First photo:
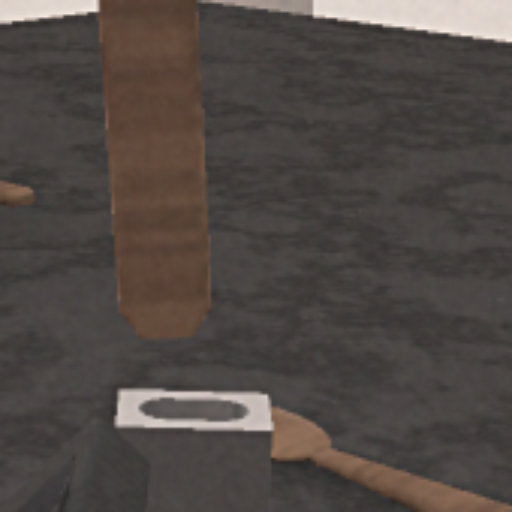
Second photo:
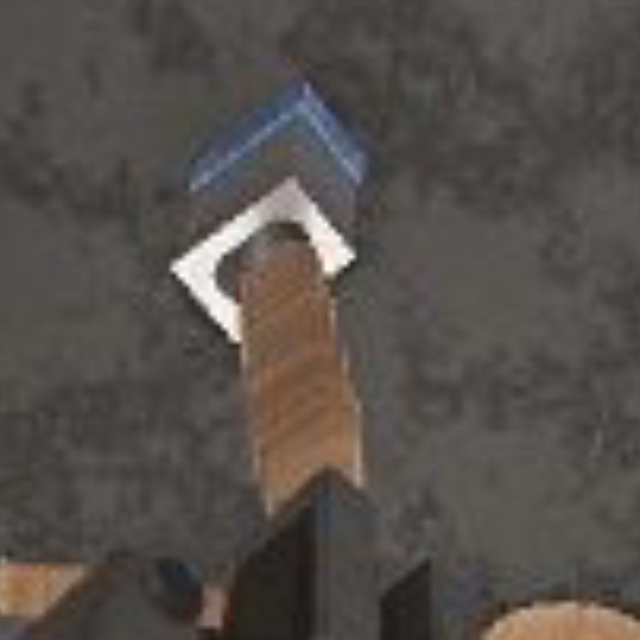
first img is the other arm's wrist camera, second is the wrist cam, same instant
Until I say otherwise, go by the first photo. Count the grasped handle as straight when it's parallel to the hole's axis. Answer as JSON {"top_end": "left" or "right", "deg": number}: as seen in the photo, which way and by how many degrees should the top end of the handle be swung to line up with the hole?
{"top_end": "right", "deg": 5}
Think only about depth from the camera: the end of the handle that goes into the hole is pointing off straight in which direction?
Toward the camera
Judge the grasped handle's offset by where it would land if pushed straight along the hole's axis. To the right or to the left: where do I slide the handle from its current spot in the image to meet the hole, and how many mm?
To the right, 4.4 mm
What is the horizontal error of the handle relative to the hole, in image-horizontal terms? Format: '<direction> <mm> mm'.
left 4.4 mm
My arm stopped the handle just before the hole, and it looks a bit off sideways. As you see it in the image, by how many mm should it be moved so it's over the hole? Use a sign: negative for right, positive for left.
-4.4 mm
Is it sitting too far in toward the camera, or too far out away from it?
Too far in toward the camera
